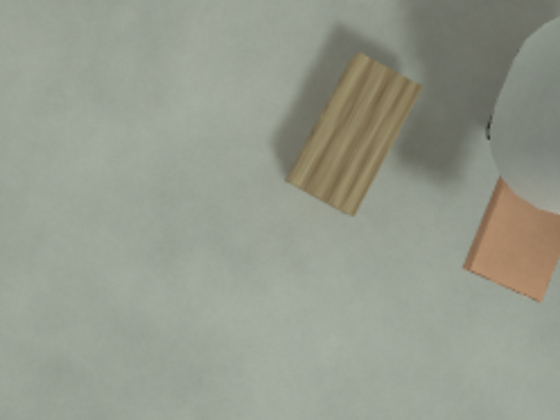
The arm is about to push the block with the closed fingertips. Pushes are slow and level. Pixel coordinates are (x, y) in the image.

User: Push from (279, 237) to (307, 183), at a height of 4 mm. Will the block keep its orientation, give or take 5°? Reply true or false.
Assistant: true
